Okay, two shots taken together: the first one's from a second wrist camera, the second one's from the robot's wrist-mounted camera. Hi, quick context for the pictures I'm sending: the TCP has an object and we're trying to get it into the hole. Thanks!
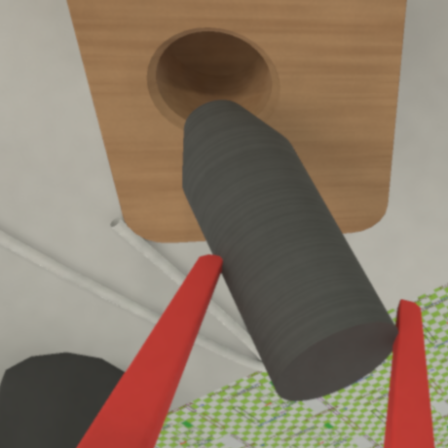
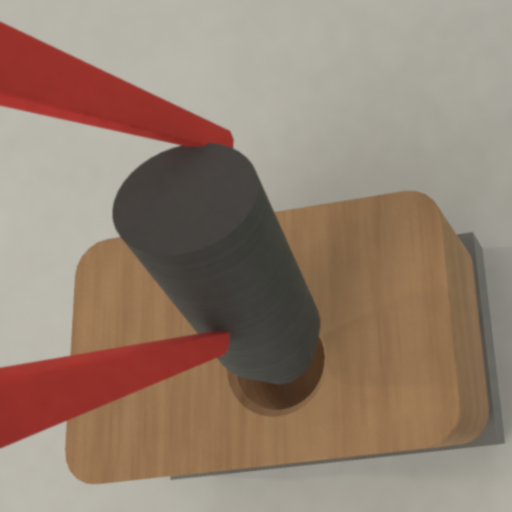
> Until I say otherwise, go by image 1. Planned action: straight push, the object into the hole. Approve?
Not yet. Tilt the object's back end 19 deg left and 8 deg toward the camera, pivoting on its tip. Move the object 6 mm toward the camera. Then push it straight in.
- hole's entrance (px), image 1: (215, 86)
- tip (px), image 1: (216, 125)
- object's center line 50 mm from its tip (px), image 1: (293, 274)
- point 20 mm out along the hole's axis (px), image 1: (215, 132)
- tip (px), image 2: (283, 357)
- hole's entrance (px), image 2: (277, 361)
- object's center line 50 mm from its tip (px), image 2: (226, 263)
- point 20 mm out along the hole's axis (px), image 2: (245, 354)
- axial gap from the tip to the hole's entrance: 8 mm
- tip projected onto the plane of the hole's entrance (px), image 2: (295, 360)
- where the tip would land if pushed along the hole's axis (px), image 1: (215, 106)

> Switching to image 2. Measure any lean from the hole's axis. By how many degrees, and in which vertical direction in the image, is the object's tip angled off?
20° down
